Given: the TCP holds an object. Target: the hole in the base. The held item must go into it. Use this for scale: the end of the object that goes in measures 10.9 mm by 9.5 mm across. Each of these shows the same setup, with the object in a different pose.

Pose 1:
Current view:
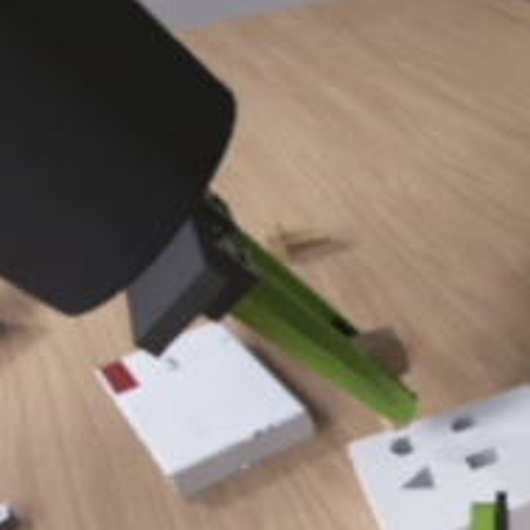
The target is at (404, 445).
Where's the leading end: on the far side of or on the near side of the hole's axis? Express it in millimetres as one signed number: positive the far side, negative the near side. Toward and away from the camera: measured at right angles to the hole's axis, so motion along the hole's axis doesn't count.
0.0

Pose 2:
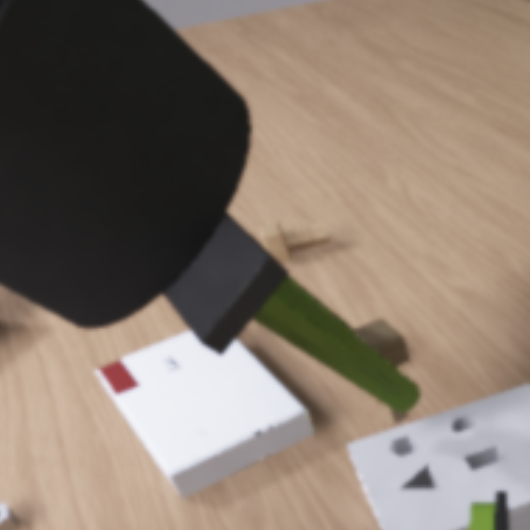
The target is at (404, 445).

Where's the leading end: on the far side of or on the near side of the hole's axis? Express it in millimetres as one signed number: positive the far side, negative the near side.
4.2

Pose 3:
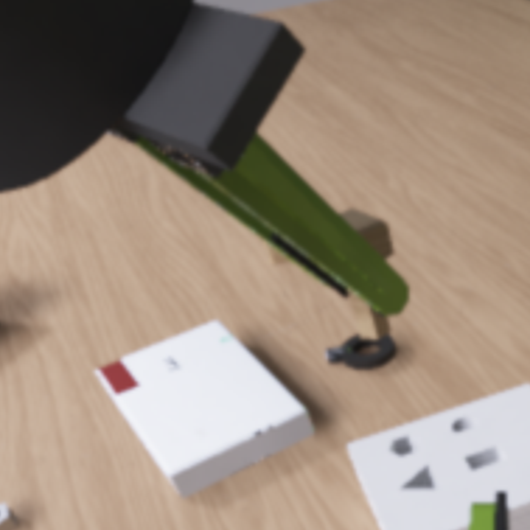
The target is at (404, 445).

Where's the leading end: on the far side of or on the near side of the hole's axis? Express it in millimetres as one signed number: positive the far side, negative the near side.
-8.3

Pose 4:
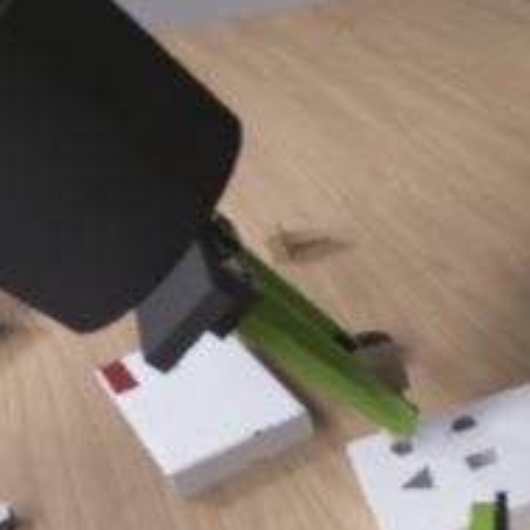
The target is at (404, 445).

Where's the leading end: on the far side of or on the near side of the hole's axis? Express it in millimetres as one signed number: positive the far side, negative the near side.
2.1

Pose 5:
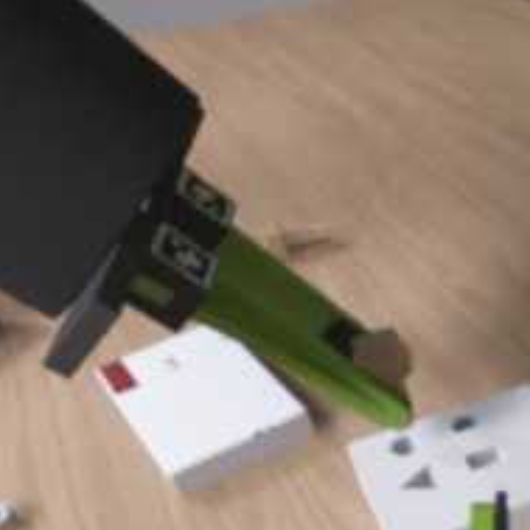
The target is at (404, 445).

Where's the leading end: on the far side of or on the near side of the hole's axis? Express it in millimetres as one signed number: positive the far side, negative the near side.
-1.3

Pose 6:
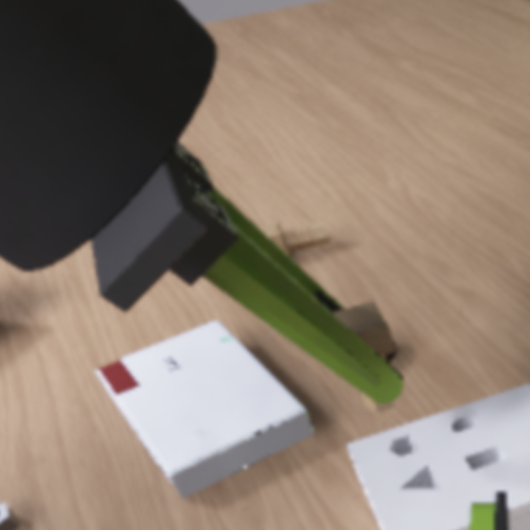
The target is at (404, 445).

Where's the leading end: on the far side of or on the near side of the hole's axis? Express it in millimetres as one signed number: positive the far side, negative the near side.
-2.9

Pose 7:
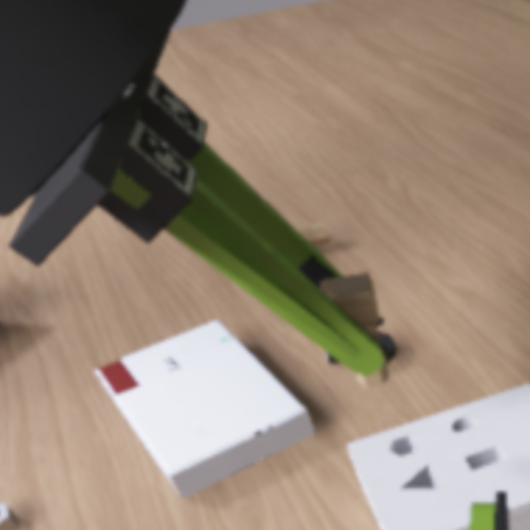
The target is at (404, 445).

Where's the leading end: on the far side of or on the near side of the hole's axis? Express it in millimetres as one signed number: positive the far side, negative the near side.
1.7
